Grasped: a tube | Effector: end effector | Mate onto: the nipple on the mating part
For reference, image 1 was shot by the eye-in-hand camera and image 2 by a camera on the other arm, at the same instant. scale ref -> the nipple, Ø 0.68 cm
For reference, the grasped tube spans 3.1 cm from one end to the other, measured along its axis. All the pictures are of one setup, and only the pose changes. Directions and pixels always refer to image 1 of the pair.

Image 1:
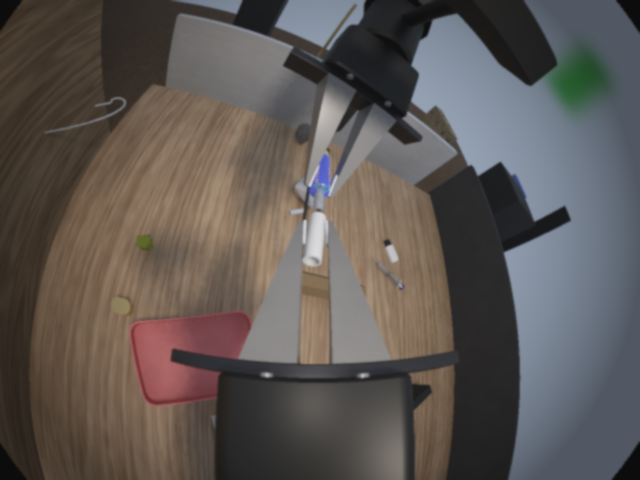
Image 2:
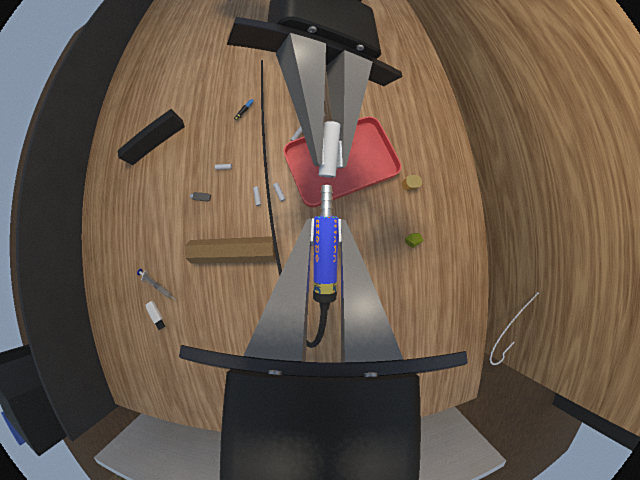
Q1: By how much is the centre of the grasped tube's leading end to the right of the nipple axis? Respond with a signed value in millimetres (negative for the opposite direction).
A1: -0.1
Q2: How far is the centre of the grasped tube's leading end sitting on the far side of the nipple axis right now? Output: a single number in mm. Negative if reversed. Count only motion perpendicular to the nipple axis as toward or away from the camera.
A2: 0.1
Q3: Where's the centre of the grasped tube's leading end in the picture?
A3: (317, 217)
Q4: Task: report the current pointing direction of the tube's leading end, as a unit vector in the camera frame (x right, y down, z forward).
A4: [0.09, -0.75, 0.65]

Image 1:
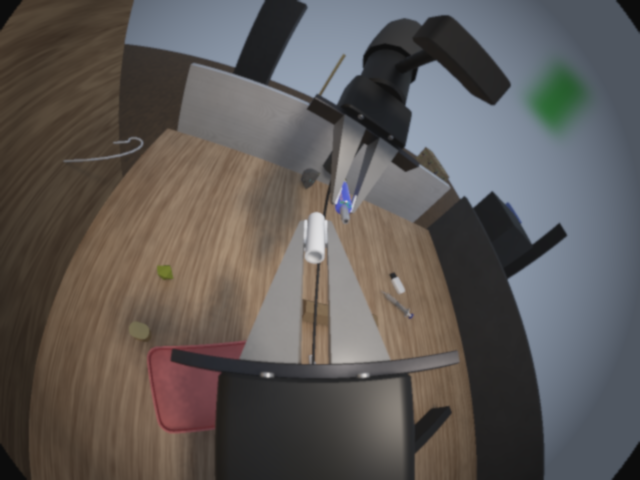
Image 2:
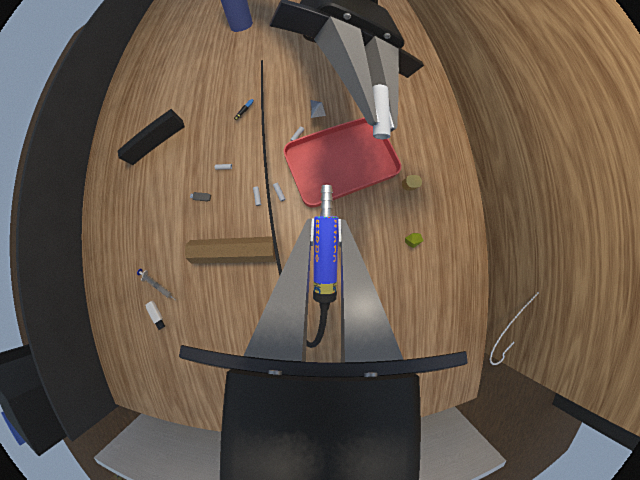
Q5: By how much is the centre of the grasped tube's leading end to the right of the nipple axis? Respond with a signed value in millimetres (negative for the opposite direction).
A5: -18.8
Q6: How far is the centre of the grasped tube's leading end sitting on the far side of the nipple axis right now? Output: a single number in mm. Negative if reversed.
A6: -23.6
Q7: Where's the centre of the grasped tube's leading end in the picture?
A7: (316, 219)
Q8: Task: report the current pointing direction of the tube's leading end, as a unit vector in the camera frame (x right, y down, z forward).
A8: [0.02, -0.65, 0.76]

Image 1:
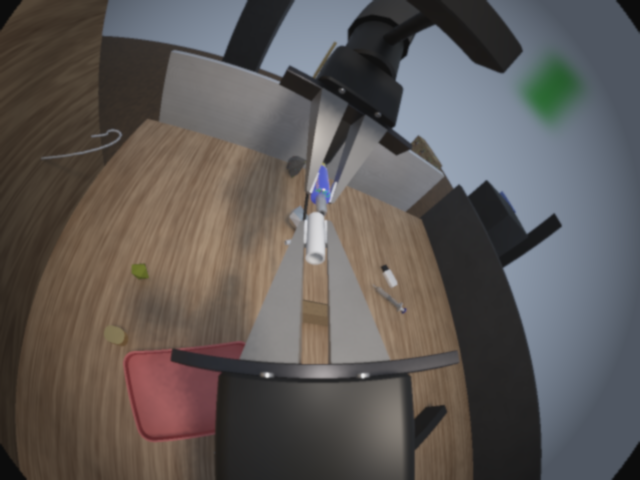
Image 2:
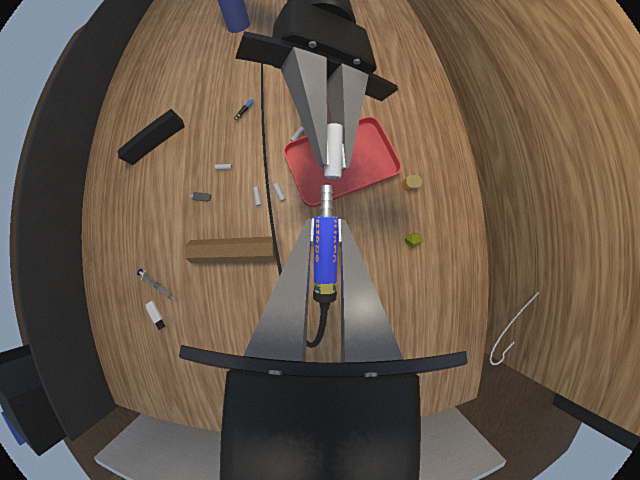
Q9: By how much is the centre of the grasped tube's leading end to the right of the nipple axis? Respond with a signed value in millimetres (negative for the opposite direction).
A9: -3.7
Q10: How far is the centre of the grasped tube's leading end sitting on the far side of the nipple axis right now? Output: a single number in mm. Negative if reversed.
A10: -0.3
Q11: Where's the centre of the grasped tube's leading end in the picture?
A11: (315, 218)
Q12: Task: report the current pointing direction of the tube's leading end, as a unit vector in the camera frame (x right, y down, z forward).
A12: [-0.01, -0.68, 0.73]

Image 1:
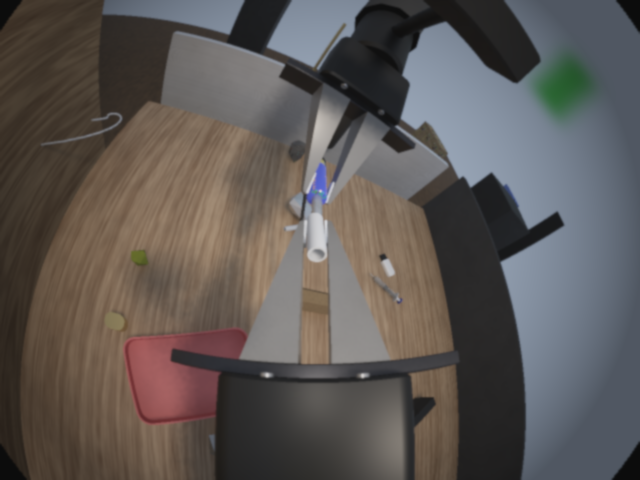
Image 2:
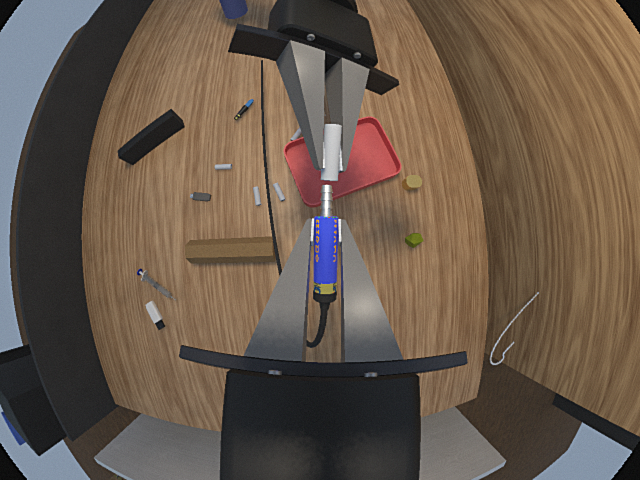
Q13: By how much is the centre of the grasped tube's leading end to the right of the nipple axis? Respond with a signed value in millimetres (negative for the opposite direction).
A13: -1.1
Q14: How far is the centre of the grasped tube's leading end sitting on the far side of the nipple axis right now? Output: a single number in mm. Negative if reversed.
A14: -0.6
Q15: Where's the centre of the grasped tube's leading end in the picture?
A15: (314, 219)
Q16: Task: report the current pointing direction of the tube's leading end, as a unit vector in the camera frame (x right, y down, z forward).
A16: [-0.05, -0.61, 0.79]

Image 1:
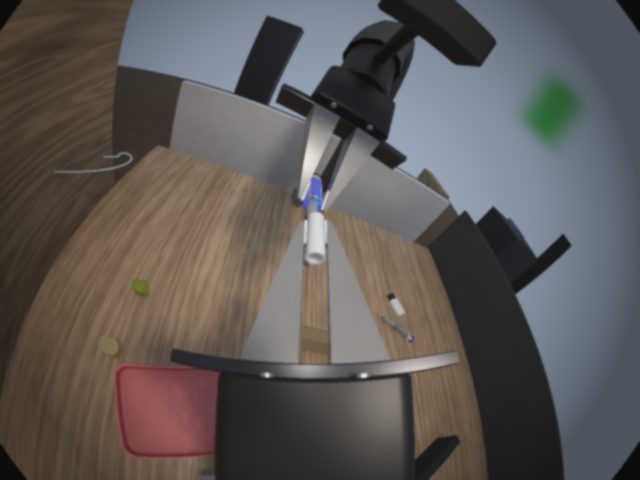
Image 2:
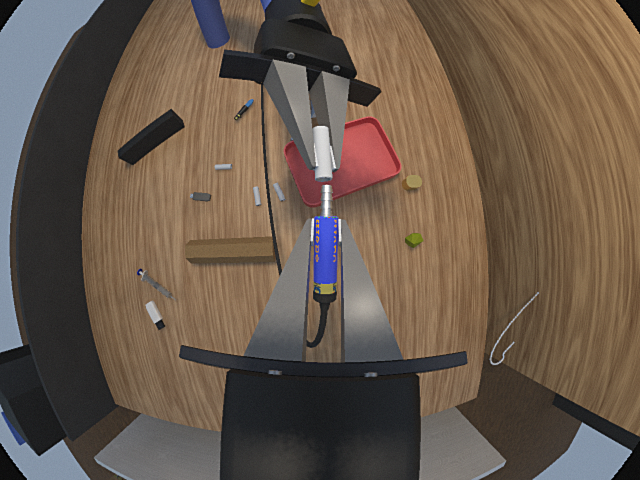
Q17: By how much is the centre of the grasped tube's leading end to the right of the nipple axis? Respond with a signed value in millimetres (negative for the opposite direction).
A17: 2.4
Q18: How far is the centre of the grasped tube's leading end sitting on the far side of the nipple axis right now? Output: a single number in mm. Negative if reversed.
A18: -1.1
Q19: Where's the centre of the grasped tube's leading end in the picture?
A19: (315, 218)
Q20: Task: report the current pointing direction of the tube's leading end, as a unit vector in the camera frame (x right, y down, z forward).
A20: [-0.01, -0.68, 0.73]
